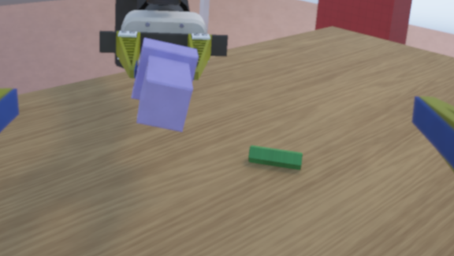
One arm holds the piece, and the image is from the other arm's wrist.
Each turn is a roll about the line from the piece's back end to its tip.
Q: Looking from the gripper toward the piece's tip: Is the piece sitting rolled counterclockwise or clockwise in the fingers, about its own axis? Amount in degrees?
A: counterclockwise, 11 degrees
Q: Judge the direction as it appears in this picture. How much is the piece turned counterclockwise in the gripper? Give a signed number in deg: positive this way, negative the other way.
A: -11
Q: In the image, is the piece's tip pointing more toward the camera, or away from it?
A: toward
